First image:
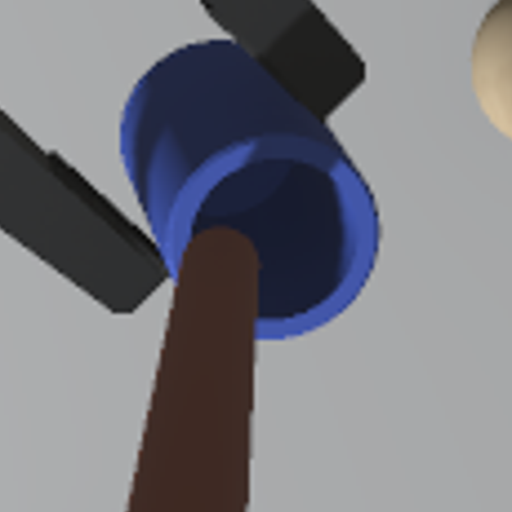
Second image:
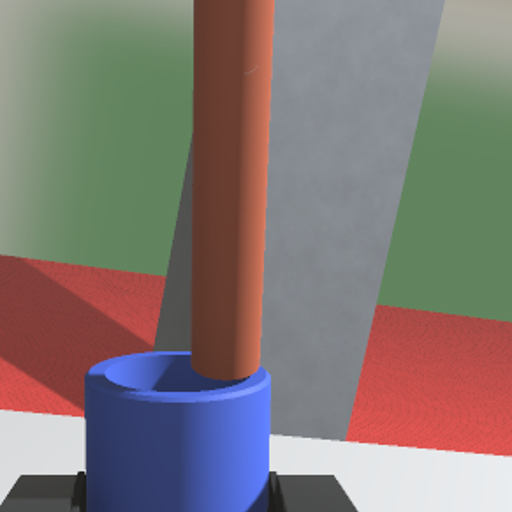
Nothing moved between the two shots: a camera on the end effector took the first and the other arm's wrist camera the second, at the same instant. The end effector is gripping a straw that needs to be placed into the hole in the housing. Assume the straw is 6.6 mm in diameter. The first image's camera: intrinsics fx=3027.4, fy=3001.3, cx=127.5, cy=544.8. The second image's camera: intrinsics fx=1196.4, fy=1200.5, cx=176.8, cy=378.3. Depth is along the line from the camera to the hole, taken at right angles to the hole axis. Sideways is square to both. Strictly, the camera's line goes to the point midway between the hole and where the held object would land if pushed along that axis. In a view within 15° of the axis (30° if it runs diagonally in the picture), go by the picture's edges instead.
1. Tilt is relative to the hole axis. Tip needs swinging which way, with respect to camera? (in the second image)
Toward the camera.
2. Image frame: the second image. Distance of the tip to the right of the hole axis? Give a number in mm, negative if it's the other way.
5
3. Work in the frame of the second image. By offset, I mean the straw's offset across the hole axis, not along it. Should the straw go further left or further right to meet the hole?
left
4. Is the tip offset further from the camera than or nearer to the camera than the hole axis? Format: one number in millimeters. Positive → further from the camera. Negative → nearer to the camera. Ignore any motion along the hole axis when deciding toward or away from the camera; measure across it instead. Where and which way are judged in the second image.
-2
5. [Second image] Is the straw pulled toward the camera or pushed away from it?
pulled
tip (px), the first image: (219, 266)
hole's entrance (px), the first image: (274, 240)
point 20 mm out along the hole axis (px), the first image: (316, 318)
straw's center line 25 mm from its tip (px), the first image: (213, 316)
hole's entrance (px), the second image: (177, 372)
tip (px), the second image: (225, 363)
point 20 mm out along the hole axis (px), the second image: (178, 164)
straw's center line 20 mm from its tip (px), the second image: (230, 160)
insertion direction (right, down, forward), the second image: [0.00, 0.97, 0.26]
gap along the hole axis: 1 mm
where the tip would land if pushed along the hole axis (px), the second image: (224, 378)
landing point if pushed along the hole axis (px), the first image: (217, 260)
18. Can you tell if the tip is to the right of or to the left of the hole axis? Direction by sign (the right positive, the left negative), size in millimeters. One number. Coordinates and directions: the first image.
-5
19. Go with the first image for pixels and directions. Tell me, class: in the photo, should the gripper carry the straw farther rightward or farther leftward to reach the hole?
It should carry it farther rightward.
